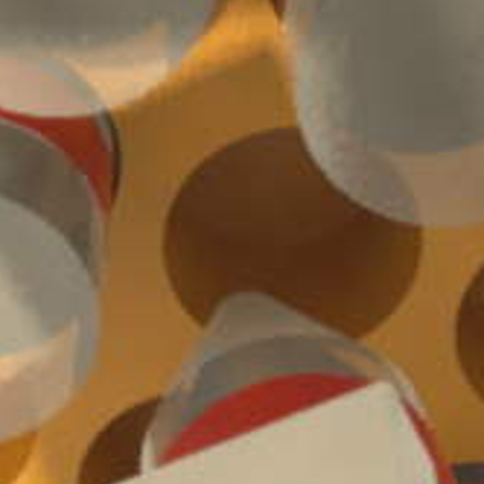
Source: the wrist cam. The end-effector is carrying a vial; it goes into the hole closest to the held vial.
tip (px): (245, 318)
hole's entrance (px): (292, 246)
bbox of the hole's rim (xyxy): [162, 127, 423, 357]
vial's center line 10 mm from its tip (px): (264, 382)
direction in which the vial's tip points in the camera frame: [-0.14, -0.48, 0.87]
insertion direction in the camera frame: [-0.03, -0.46, 0.89]
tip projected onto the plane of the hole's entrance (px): (241, 270)
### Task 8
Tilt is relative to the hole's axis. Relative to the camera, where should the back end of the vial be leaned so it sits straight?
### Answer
Toward the camera
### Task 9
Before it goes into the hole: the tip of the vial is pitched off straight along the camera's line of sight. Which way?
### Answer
Toward the lens
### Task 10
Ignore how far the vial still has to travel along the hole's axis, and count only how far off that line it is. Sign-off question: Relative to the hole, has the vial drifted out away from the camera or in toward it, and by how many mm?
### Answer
Out away from the camera, 2.0 mm
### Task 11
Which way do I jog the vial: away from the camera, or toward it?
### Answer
toward
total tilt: 7°
